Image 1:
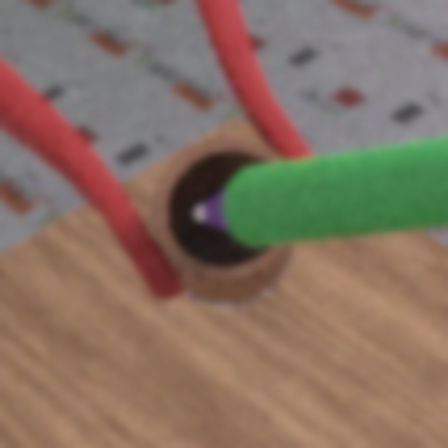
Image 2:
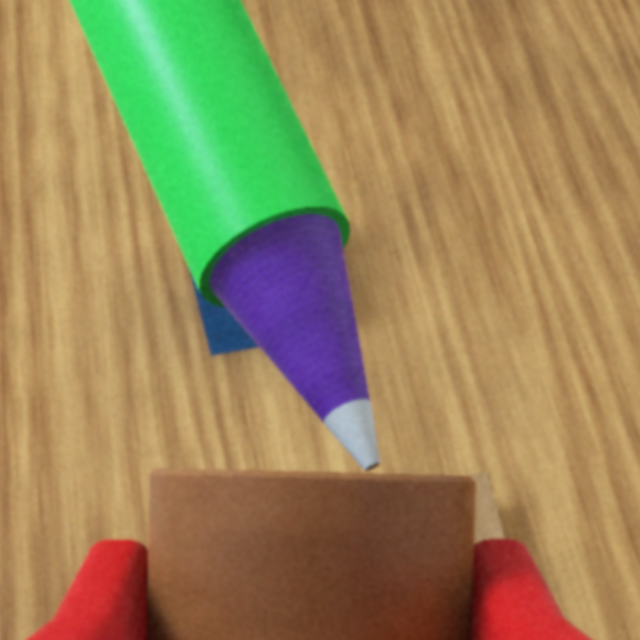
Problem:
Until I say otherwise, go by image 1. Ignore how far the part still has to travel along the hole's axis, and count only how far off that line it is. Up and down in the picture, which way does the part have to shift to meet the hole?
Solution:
Up
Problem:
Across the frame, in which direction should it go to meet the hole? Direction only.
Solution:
right
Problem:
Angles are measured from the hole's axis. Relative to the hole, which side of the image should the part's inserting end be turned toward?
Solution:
Right
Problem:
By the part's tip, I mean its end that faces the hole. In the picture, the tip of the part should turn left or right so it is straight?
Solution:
right
